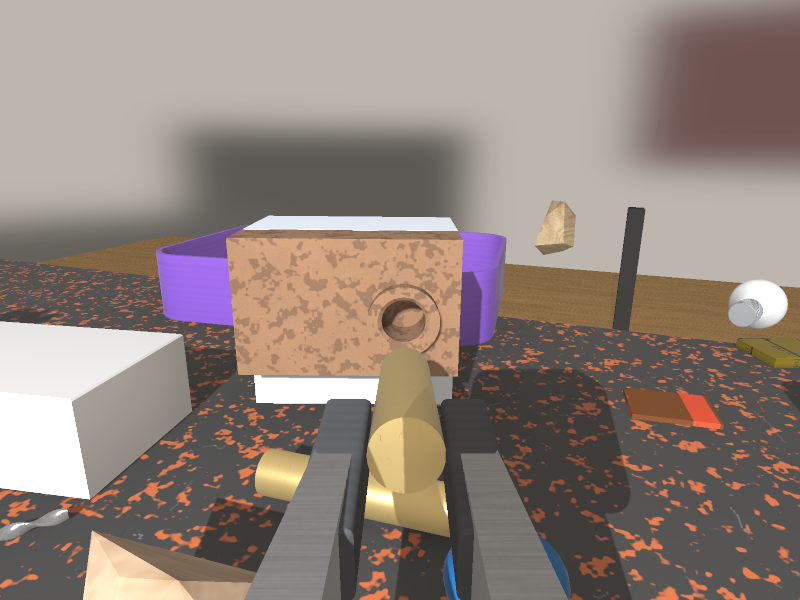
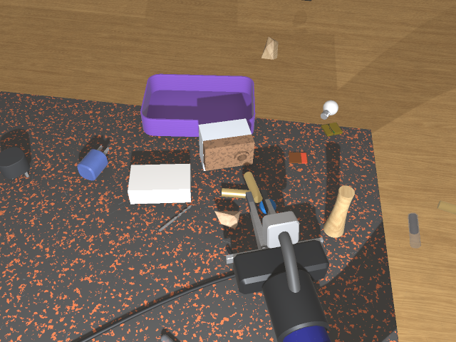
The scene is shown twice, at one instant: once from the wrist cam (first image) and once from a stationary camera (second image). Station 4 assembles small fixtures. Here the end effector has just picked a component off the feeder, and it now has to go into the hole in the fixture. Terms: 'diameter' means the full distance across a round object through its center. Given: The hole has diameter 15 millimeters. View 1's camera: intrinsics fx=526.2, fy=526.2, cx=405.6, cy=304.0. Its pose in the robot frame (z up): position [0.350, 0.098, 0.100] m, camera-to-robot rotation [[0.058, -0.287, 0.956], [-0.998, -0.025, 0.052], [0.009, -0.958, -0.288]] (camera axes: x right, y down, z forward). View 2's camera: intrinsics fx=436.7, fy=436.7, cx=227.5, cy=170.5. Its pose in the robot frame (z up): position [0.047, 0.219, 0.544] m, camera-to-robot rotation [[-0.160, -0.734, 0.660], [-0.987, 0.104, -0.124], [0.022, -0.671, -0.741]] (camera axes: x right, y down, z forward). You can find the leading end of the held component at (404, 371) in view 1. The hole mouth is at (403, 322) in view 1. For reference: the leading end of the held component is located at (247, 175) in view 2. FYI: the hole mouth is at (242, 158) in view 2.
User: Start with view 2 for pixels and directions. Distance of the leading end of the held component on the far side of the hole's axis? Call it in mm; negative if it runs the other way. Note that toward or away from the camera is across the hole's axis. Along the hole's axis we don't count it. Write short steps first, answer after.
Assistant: View 2: tip at (247, 175), hole at (242, 158)
View 1: tip at (404, 371), hole at (403, 322)
Let g be the gap along the axis, d the offset away from view 2's camera, and s the offset to the right in view 2
s ≈ -0.1 mm
In view 2 it looks 27.5 mm out along the axis: 0.75 g + 0.67 d = 27.5
In view 1 it looks 13.4 mm out along the axis: 0.32 g + 0.91 d - 0.26 s = 13.4
Solving: g = 34.3 mm, d = 2.6 mm
Answer: 2.6
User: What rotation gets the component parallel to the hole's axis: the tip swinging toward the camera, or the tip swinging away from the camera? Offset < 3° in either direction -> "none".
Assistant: Toward
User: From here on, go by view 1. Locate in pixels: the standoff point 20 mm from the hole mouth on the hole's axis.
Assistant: (403, 343)
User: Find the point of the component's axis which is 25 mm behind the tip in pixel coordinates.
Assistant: (405, 398)
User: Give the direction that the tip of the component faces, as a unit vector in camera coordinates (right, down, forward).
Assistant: [-0.01, -0.12, 0.99]
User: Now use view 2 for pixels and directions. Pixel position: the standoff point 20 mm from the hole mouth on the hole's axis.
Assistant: (245, 167)
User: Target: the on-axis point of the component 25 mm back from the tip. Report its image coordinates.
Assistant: (252, 185)
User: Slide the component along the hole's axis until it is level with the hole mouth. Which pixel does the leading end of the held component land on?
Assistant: (242, 159)
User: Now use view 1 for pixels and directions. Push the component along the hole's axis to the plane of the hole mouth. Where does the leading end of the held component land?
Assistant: (405, 329)
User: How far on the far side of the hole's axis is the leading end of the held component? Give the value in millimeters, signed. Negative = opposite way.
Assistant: 2.5
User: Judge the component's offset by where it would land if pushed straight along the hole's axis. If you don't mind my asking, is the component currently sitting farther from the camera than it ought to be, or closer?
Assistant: farther
